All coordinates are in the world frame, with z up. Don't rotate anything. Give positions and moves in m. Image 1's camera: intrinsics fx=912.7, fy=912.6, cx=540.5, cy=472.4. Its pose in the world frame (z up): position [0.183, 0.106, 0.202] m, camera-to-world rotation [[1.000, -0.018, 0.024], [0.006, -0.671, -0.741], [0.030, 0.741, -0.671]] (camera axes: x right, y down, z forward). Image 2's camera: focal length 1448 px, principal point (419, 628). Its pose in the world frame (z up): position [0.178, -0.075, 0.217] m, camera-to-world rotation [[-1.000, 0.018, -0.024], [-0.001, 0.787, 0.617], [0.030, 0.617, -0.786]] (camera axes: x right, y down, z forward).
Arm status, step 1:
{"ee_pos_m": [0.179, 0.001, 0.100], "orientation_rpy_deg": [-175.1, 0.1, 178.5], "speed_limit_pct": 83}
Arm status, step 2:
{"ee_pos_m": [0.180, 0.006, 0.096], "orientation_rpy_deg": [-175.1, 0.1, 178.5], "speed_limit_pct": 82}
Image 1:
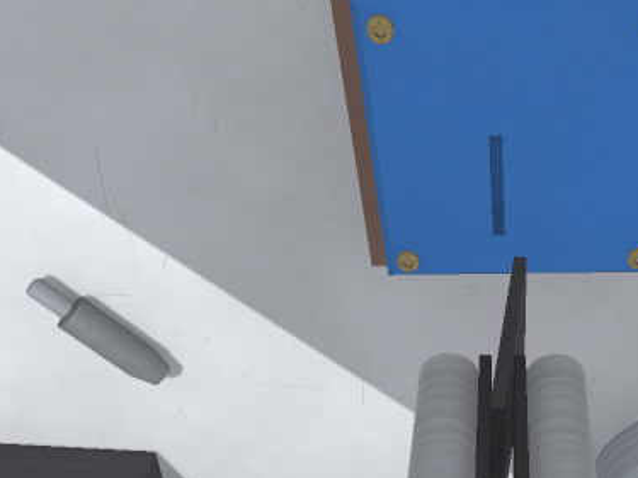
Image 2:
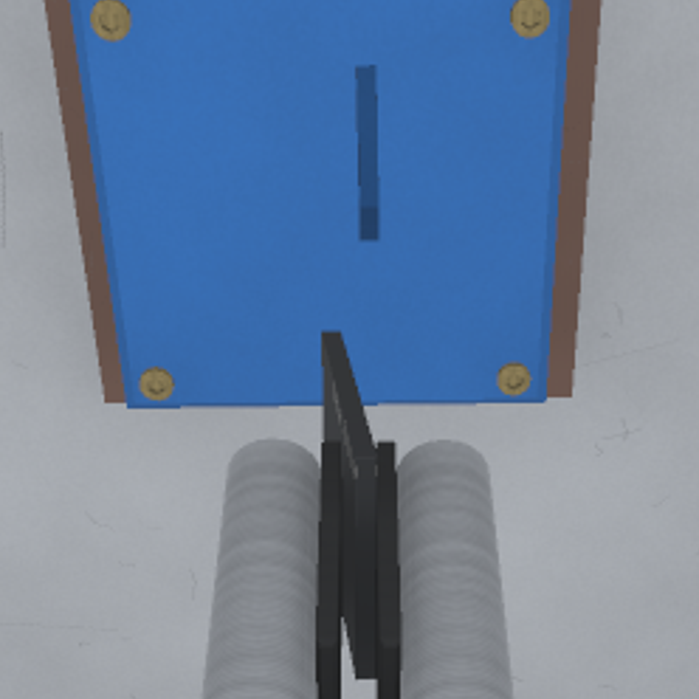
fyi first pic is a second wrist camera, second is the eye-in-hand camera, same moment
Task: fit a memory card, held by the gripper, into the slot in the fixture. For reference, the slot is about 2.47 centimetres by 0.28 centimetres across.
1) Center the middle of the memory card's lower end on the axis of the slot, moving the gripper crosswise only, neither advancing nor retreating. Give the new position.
[0.176, -0.004, 0.096]

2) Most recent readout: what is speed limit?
82%

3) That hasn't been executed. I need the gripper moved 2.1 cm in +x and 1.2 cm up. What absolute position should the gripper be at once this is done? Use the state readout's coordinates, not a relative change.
[0.201, 0.006, 0.108]
